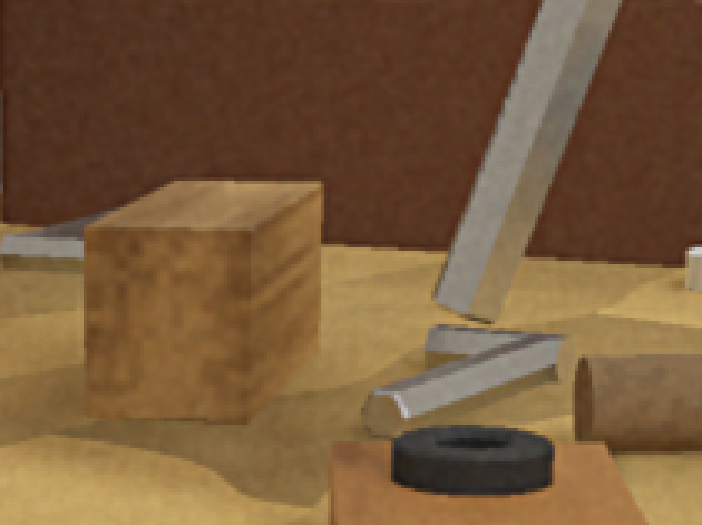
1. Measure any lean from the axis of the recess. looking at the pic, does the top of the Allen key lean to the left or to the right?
right

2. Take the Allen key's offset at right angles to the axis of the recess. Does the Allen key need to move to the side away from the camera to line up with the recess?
Yes

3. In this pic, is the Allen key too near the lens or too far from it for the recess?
Too near

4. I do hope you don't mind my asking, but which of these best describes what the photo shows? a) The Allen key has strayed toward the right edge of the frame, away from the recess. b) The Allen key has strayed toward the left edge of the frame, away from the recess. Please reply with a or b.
b
